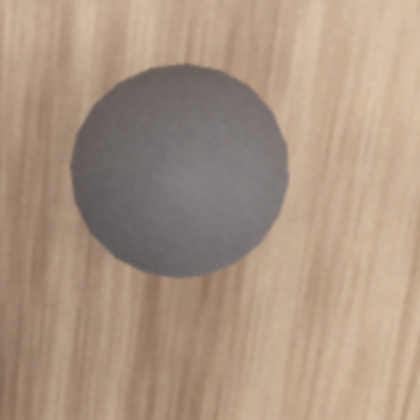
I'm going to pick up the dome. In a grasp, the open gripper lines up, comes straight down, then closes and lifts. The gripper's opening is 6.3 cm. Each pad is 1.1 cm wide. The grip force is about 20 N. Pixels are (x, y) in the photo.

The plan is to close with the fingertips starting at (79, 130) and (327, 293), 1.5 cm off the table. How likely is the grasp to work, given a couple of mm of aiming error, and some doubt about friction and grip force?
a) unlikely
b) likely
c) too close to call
a
